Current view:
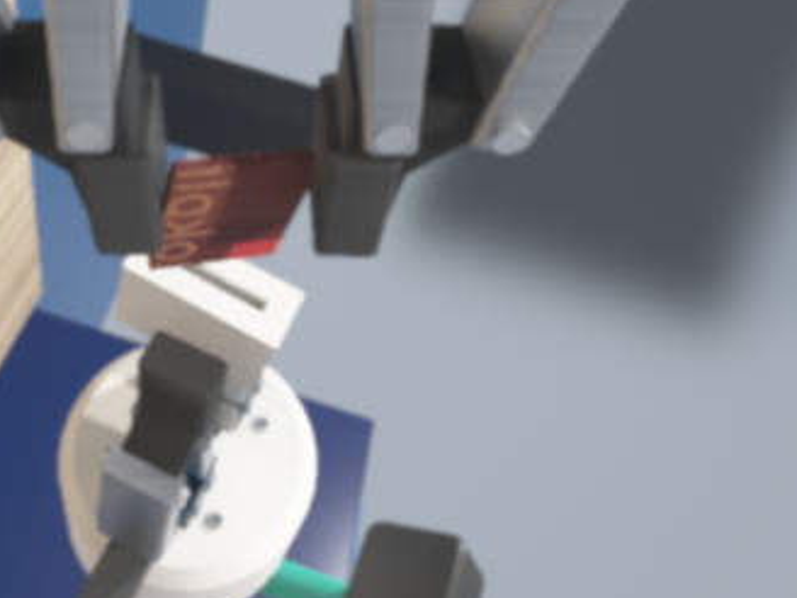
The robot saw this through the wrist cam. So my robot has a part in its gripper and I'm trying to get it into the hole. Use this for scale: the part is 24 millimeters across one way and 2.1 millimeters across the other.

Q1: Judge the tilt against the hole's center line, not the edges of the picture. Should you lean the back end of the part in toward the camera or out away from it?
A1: away

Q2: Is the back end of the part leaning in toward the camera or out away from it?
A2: toward

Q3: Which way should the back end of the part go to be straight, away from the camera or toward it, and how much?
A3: Away from the camera, 5 degrees.

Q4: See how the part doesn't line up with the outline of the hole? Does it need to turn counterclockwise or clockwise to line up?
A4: clockwise

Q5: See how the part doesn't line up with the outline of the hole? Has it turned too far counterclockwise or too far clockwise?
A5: counterclockwise

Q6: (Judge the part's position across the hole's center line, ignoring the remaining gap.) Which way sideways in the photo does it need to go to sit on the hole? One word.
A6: right

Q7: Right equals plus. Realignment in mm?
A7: 2.1 mm

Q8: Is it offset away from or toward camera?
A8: Toward

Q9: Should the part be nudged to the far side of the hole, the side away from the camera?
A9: Yes

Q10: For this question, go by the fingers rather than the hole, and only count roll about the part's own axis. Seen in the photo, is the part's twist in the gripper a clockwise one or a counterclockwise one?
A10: It's a counterclockwise twist.

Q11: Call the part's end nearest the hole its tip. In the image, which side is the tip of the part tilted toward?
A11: Left

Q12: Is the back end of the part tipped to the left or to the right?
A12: right
